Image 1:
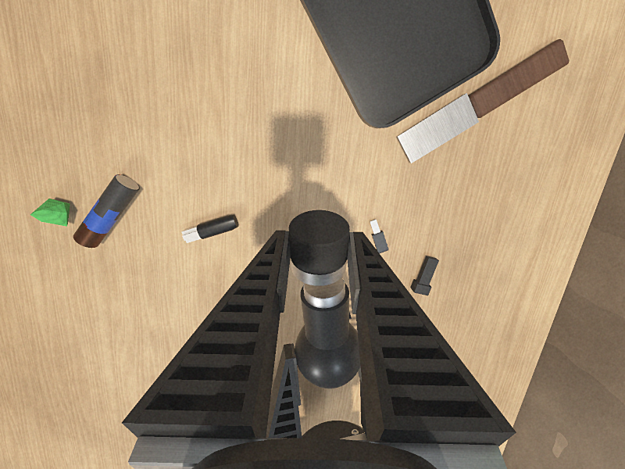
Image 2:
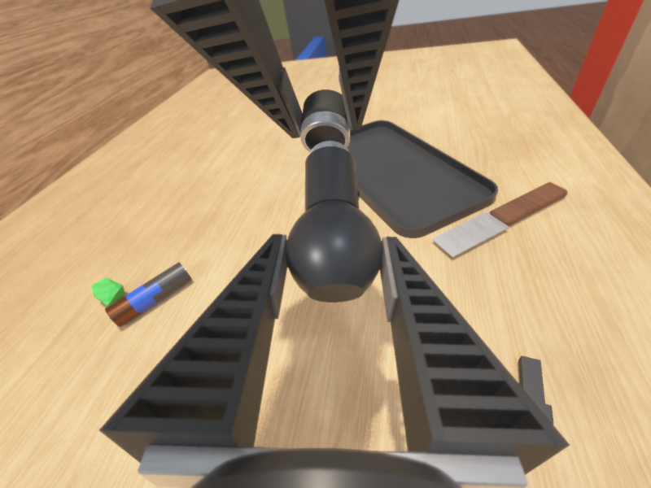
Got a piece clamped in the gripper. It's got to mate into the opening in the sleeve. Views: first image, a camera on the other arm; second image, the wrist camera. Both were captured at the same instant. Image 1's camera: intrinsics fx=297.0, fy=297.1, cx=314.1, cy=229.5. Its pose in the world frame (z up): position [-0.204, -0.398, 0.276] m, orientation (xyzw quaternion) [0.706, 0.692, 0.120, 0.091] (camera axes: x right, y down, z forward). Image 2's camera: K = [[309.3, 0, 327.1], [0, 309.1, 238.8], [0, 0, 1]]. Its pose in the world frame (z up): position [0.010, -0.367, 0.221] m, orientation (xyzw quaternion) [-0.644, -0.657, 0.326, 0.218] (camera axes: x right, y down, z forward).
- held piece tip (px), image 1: [324, 283]
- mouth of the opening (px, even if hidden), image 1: [318, 265]
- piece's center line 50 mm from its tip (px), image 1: [328, 344]
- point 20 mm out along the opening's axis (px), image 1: [318, 293]
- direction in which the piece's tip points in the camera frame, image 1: [-0.07, -0.83, -0.56]
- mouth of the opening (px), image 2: [325, 140]
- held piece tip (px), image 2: [329, 155]
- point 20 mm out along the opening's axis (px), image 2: [324, 170]
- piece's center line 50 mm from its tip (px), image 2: [333, 239]
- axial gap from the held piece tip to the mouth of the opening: 11.5 mm
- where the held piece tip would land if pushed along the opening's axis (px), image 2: [329, 138]
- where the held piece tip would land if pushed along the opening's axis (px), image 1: [324, 267]

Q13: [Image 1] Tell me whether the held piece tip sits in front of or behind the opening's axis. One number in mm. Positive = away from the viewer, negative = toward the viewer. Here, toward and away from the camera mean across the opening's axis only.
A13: -0.9

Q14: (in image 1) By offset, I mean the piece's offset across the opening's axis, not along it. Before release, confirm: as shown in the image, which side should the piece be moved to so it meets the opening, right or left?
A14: Left

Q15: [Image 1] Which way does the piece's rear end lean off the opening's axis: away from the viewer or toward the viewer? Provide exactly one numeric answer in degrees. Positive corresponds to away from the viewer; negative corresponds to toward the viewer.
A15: -2.9

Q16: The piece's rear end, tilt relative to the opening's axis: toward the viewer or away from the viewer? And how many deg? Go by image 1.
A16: toward, 2.9°

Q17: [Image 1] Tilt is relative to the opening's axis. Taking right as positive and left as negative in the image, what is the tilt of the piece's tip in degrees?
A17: -4.1°
